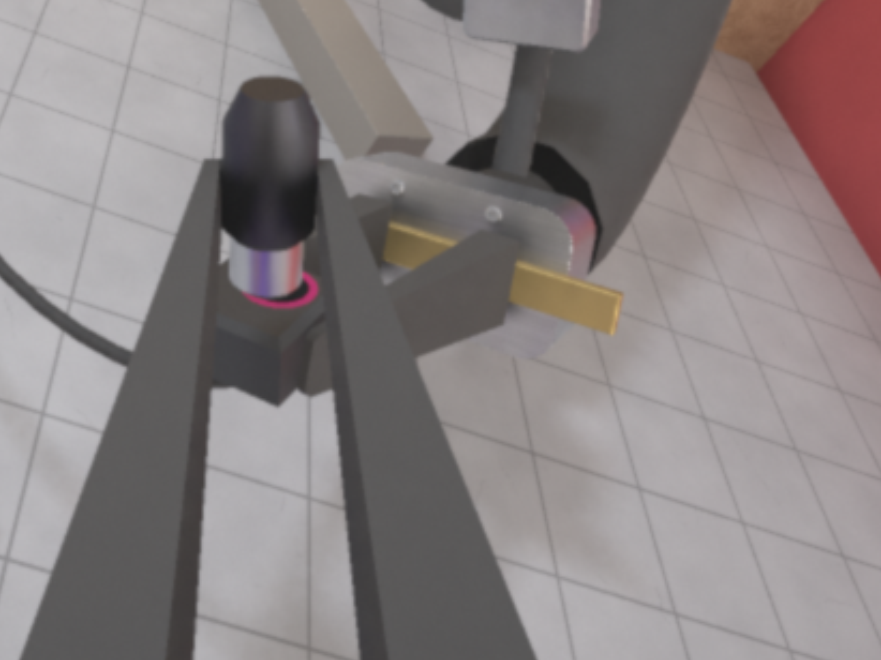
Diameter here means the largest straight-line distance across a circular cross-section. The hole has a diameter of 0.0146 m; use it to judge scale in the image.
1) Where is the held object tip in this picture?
[265, 284]

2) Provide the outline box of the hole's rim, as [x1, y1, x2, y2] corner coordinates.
[248, 270, 309, 303]

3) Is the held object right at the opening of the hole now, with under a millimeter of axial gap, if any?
No

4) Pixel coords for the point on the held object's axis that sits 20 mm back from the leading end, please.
[268, 194]

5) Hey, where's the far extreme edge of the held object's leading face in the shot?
[265, 269]

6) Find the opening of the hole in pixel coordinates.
[278, 286]

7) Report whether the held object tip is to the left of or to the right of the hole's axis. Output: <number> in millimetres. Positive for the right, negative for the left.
-3.0

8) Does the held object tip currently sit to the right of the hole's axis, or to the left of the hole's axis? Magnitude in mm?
3.0 mm left

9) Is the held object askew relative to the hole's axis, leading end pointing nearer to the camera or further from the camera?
Further

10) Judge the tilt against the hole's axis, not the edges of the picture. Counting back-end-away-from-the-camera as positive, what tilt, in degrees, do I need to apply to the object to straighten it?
3 degrees

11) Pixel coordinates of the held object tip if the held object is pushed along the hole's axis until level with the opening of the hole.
[261, 378]

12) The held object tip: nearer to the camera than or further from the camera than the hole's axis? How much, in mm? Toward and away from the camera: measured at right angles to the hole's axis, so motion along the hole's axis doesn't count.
35.4 mm nearer

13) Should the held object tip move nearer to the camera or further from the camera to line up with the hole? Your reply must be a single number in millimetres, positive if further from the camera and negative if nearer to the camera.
35.4

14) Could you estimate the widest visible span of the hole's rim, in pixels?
61

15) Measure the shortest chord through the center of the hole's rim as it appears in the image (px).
33

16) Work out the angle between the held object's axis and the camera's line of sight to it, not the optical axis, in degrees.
56

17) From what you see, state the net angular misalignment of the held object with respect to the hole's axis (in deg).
3
